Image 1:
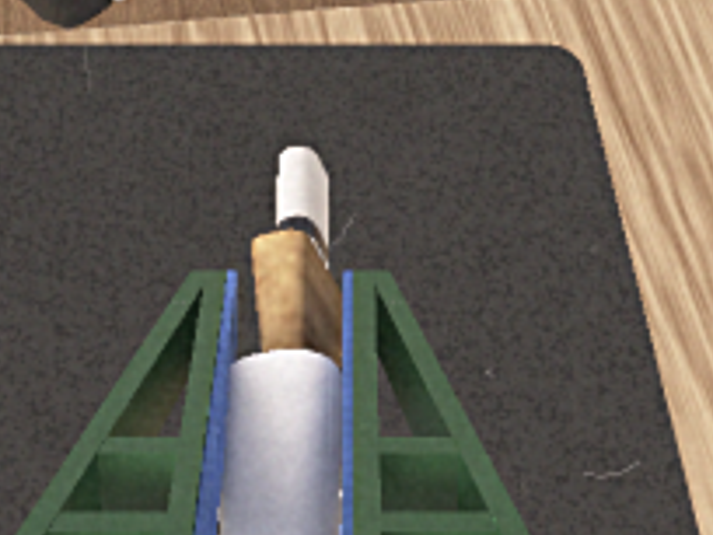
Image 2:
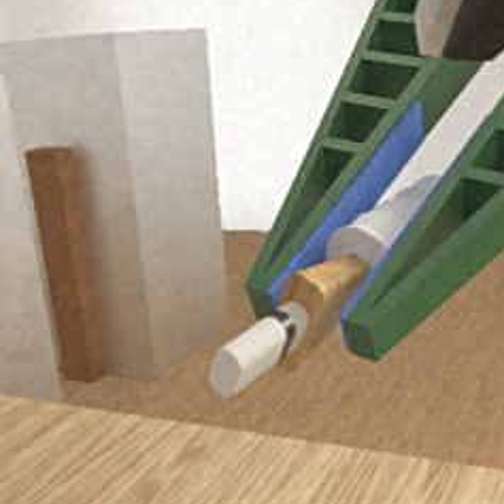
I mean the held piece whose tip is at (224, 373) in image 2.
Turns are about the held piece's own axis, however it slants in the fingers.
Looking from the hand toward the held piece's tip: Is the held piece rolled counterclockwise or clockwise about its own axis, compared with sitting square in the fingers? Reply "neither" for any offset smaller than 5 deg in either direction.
counterclockwise
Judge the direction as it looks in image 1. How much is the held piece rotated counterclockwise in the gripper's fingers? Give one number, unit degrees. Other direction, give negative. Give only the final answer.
+19
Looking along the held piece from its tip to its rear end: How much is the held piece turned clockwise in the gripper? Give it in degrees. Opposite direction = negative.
+19
